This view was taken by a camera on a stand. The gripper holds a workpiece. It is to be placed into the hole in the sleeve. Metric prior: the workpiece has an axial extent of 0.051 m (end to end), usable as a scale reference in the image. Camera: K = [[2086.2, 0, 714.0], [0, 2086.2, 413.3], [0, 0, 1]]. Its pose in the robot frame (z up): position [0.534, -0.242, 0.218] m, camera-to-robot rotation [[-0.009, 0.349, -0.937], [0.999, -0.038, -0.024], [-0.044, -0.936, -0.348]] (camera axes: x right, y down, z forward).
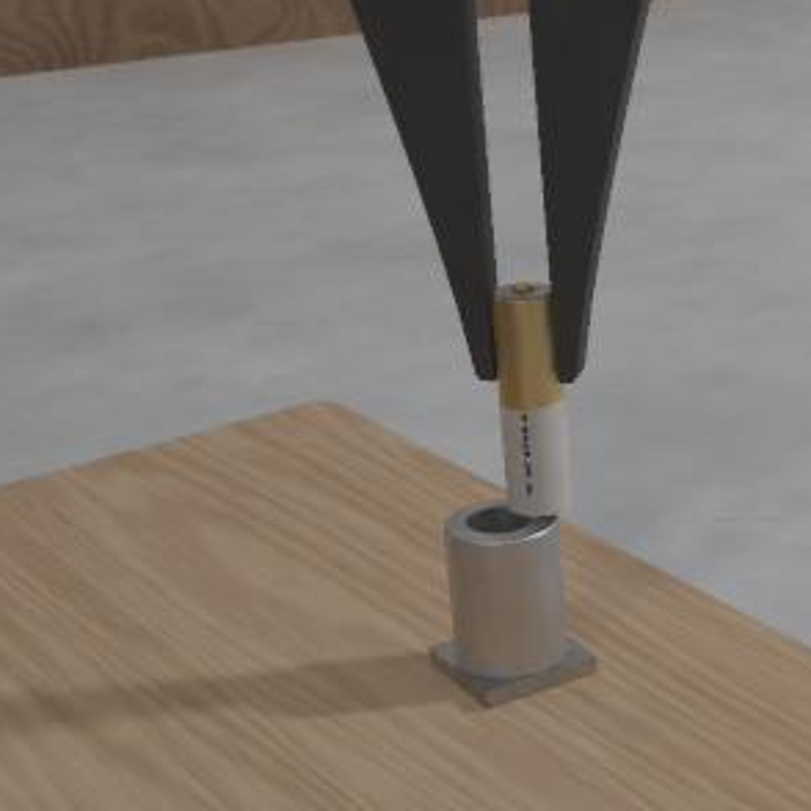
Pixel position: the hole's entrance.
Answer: [500, 519]
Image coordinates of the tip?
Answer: [540, 505]
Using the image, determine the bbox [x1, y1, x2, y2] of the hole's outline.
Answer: [465, 506, 534, 533]
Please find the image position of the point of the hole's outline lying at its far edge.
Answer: [499, 506]
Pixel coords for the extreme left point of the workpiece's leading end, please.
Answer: [508, 508]
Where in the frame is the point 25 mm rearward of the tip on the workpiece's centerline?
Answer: [532, 399]
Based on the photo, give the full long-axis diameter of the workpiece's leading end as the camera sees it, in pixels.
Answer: 64 px
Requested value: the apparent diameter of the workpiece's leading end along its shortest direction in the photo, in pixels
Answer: 24 px
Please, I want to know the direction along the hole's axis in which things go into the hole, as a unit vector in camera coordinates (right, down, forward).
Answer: [0.04, 0.94, 0.35]
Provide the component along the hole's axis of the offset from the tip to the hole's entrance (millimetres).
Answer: 1 mm
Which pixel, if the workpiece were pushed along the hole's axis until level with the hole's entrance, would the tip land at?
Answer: [540, 510]
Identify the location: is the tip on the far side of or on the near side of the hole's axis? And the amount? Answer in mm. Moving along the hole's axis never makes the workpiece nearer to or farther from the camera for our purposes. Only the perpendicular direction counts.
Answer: far side, 4 mm
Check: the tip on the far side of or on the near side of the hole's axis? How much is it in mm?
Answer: far side, 4 mm
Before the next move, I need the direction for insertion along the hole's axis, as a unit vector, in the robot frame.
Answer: [0.00, 0.00, -1.00]
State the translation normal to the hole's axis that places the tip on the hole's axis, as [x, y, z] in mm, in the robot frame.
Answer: [4.7, -8.5, 0.0]
